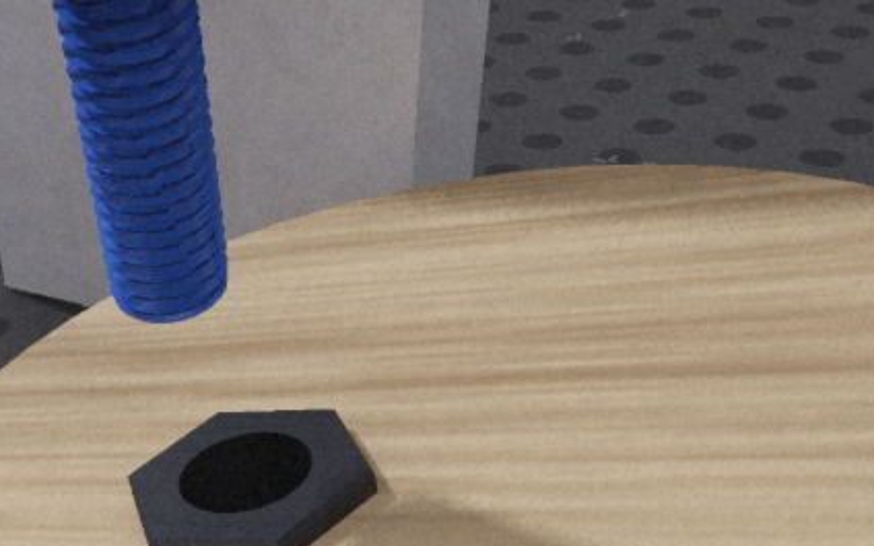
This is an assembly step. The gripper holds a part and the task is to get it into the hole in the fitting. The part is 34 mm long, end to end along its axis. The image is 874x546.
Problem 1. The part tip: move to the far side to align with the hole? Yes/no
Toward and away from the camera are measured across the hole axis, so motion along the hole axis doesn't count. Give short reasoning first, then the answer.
Tip at (170, 287), hole at (244, 471)
Gap along the axis ≈ 12.6 mm
Pushed straight in, it lands at (212, 444)
Its miss has a component of 34.6 px to the far side
Scale that way ≈ 7.64 px/mm
Offset = 34.6 / 7.64 = 4.5 mm
Answer: No
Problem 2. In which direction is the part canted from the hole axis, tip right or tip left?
Left
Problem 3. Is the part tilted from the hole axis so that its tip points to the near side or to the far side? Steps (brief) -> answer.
If it were straight, the part would be seen about 65° from end-on
It's seen about 52° from end-on
Its rear end leans 65 - 52 = 13° to the near side, so its tip points to the far side
Answer: Far side
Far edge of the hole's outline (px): (235, 436)
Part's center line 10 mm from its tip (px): (149, 153)
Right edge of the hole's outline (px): (311, 453)
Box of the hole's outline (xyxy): [178, 432, 312, 512]
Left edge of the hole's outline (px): (178, 488)
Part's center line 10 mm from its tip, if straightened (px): (132, 139)
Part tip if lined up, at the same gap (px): (204, 309)
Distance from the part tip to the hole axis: 4.9 mm
